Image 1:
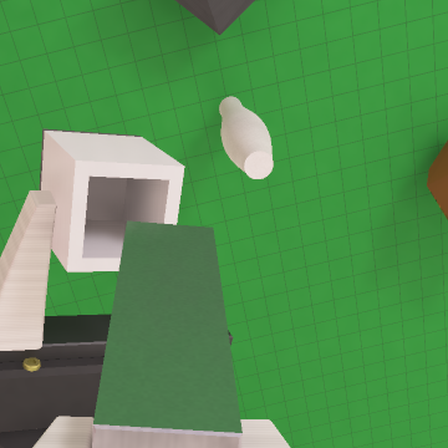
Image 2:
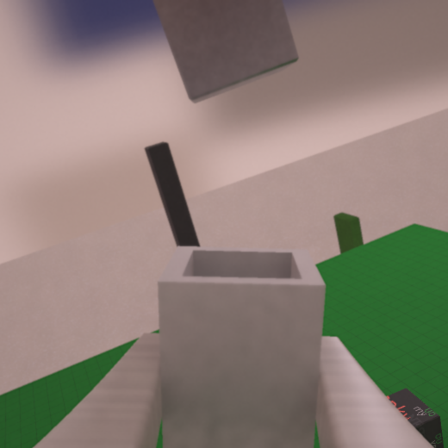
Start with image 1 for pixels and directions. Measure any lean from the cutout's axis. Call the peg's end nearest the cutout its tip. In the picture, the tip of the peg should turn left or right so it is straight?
left
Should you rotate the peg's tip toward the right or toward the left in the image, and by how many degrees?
Toward the left, 21°
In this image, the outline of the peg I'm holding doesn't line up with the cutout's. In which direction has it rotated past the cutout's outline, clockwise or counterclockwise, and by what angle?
Counterclockwise, 4°.
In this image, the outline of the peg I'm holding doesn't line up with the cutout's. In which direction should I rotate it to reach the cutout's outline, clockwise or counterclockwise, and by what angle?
Clockwise, 4°.
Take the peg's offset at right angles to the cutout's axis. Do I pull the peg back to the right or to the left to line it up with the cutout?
right
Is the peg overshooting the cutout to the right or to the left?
left
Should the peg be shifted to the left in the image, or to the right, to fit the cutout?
It should be shifted to the right.
